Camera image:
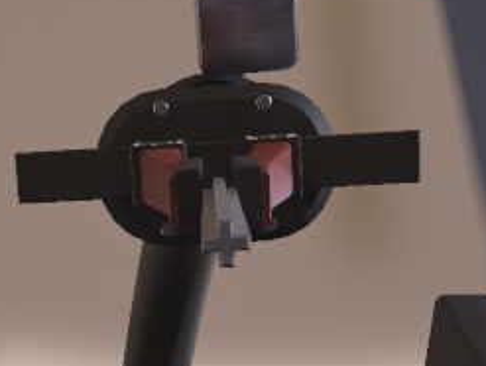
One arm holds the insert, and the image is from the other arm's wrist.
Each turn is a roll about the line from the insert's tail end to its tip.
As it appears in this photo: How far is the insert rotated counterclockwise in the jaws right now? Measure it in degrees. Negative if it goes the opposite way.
0
